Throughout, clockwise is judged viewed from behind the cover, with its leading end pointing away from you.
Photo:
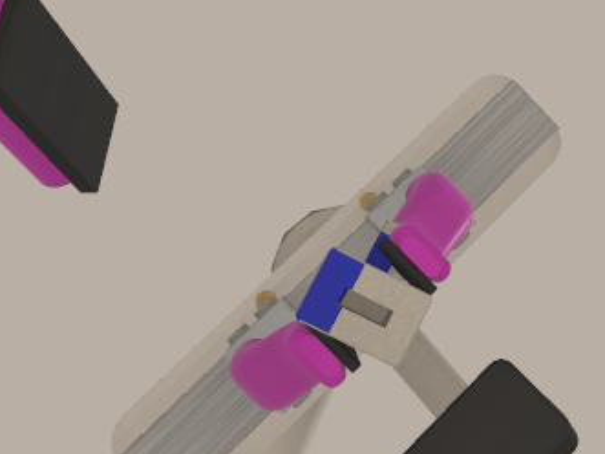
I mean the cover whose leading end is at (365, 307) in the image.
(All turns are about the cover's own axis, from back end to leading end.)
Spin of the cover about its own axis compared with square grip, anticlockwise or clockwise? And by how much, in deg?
clockwise, 18°
